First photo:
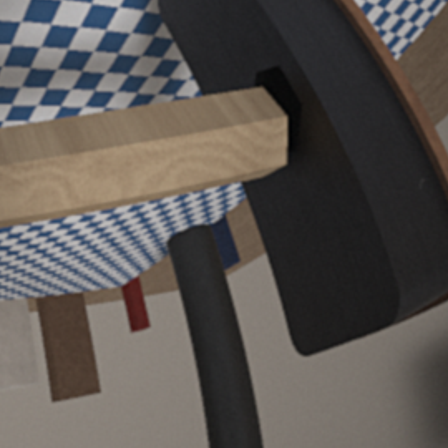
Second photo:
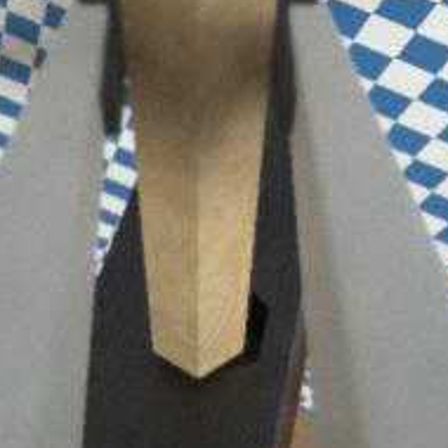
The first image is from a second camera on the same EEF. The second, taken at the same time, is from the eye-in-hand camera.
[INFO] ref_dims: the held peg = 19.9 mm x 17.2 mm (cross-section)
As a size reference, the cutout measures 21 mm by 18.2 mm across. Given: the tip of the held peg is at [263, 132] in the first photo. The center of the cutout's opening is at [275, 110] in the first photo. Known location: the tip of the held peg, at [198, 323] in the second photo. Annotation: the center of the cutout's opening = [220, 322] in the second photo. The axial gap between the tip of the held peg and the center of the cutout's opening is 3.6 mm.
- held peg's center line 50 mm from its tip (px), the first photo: [56, 170]
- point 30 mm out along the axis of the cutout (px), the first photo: [161, 136]
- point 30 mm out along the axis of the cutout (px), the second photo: [210, 246]
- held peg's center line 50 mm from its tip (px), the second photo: [198, 185]
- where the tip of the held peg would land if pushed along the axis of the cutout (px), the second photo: [199, 332]
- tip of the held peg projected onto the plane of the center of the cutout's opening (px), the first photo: [275, 129]
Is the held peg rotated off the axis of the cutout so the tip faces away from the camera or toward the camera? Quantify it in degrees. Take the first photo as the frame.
away, 3.8°
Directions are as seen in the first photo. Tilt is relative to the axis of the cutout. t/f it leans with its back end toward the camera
true
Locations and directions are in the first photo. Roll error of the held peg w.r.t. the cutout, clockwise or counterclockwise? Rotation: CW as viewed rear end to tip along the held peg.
counterclockwise
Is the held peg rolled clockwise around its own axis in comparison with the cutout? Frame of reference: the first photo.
no
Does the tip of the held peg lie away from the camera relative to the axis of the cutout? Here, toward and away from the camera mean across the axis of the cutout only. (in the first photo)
yes
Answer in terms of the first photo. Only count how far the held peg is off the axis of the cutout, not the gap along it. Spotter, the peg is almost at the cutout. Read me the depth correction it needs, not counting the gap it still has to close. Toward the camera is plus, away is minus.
+1.9 mm
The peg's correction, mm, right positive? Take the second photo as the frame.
4.4 mm
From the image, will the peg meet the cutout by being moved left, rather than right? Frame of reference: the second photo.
No
